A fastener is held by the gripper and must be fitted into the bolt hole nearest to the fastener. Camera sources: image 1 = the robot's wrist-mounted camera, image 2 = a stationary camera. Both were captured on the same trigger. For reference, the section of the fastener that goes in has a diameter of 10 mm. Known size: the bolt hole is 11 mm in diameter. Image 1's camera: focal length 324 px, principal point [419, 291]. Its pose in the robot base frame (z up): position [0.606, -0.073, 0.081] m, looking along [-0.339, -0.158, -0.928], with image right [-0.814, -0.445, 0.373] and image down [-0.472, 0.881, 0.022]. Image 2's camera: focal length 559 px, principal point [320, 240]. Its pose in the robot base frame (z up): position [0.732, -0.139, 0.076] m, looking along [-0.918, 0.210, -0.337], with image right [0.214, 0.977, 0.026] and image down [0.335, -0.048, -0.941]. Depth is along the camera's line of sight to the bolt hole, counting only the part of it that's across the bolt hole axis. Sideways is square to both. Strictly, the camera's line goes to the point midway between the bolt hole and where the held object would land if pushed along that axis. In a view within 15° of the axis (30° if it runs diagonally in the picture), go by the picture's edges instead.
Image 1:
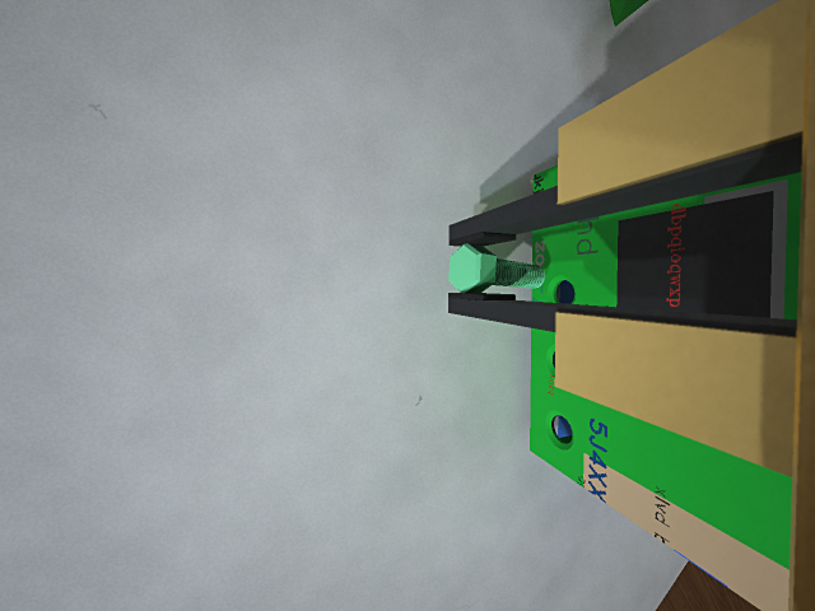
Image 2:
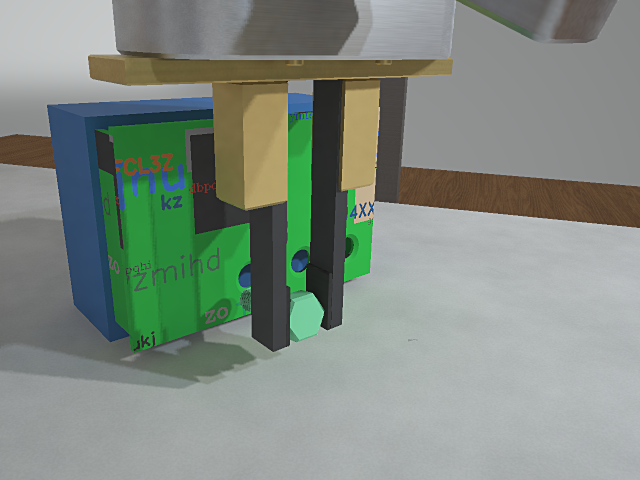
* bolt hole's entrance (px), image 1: [560, 293]
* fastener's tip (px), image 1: [535, 276]
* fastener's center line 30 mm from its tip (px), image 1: [481, 270]
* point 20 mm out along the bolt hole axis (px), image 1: [520, 293]
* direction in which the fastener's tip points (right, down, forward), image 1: [0.83, 0.05, 0.55]
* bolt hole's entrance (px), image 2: [251, 277]
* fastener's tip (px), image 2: [250, 298]
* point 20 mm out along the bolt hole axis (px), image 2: [279, 293]
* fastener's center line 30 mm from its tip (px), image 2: [291, 313]
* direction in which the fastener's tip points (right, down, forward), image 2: [-0.60, -0.09, 0.80]
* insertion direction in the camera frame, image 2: [-0.65, -0.27, 0.71]
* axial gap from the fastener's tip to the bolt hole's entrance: 9 mm
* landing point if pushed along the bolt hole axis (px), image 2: [237, 291]
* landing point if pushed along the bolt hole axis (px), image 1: [552, 277]
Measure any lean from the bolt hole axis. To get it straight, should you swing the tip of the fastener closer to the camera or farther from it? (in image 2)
closer
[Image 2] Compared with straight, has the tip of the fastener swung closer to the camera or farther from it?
farther
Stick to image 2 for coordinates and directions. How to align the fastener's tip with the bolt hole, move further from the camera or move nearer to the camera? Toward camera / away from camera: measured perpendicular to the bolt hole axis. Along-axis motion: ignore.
further
